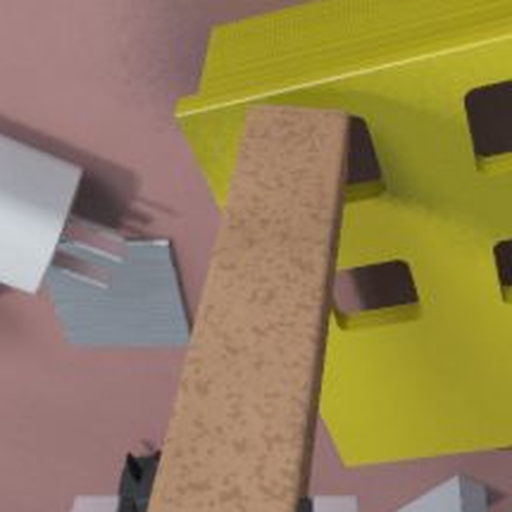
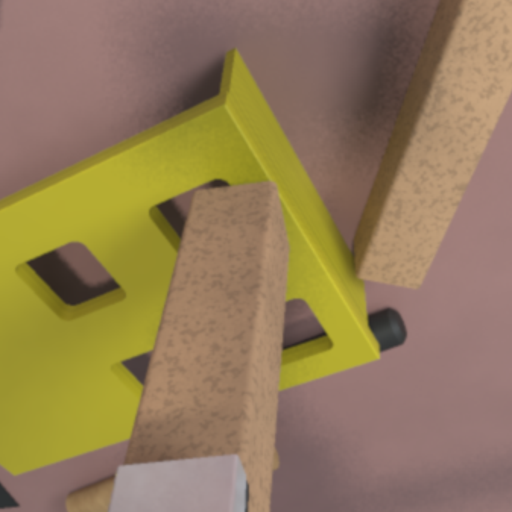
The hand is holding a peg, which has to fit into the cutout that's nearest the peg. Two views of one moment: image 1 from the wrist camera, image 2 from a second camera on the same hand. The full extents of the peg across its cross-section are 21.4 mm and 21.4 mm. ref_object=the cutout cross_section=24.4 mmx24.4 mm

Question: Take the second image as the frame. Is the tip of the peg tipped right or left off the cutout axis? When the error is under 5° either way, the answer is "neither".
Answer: neither

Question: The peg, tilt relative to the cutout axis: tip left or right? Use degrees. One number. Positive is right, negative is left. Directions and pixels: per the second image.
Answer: +2

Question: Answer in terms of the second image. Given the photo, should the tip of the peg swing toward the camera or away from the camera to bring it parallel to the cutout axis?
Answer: toward

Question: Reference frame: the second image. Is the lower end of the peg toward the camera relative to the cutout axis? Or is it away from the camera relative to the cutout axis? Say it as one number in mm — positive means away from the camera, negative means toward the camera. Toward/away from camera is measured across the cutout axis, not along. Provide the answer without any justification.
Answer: -9.1

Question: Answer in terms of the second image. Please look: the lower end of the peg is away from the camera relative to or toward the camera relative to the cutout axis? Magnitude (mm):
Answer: toward, 9.1 mm

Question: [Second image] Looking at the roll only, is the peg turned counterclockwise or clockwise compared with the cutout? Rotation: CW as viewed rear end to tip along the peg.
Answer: clockwise

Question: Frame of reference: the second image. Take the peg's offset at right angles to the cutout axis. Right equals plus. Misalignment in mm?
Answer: 9.0 mm

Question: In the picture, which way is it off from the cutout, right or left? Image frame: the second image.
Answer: right

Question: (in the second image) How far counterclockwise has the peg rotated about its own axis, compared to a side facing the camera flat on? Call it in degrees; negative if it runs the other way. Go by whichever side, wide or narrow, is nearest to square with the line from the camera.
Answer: +20
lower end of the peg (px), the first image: (299, 148)
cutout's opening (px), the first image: (325, 166)
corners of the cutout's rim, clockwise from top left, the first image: (259, 136), (363, 112), (388, 195), (292, 215)
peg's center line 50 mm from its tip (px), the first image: (267, 320)
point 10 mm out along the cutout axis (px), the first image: (324, 194)
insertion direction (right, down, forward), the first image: [0.05, -0.76, 0.65]
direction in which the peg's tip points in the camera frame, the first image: [0.11, -0.76, 0.64]
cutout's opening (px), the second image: (207, 226)
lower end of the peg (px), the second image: (242, 222)
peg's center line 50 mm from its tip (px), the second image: (221, 353)
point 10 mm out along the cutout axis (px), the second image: (203, 249)
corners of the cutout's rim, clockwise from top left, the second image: (144, 209), (223, 174), (268, 243), (192, 272)
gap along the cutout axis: 8.2 mm
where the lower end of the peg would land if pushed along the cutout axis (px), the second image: (243, 203)
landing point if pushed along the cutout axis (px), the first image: (301, 125)

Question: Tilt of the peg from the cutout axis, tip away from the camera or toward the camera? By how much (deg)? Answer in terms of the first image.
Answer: toward, 1°
